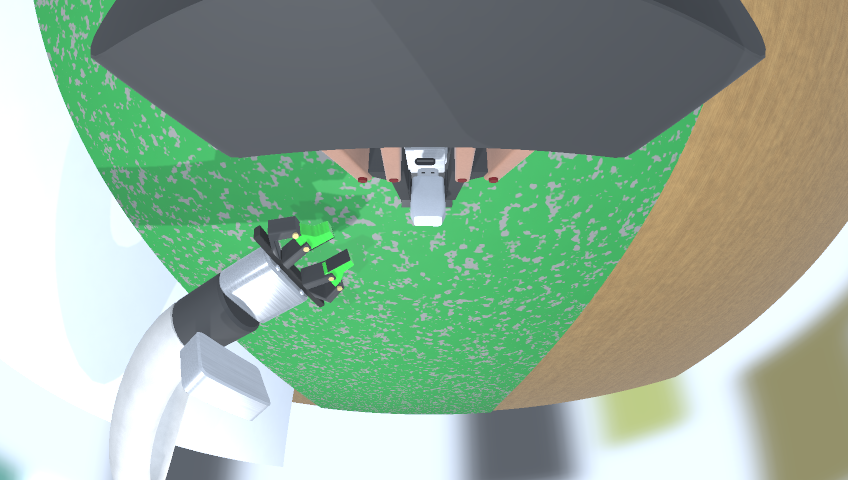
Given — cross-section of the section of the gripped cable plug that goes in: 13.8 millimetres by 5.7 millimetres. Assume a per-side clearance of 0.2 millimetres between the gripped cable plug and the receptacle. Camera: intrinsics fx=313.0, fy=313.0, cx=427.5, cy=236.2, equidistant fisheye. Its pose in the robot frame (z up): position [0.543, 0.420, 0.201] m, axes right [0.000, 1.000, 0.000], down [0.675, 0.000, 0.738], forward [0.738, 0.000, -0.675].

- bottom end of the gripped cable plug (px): x=428, y=171
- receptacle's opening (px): x=425, y=161
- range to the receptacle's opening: 21.4 cm
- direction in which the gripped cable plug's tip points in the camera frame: [0.00, -0.74, 0.68]
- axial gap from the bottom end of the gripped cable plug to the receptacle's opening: 9.2 mm
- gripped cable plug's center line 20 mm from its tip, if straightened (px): x=428, y=190
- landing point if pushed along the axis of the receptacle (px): x=428, y=163
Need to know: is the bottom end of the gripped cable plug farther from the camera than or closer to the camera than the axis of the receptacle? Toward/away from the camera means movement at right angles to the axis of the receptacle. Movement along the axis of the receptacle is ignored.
farther
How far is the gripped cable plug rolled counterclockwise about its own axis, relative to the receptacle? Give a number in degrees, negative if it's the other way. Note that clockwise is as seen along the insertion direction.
0
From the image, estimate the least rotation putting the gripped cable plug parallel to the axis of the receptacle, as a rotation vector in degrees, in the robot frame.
[0, 0, 0]
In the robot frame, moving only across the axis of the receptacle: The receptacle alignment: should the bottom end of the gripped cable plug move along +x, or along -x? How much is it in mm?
1.7 mm -x
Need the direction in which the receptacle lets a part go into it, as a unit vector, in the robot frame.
[0.00, 0.00, -1.00]
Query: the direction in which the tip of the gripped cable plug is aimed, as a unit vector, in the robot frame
[0.00, 0.00, -1.00]
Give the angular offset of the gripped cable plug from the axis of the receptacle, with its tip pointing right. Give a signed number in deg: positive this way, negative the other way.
0
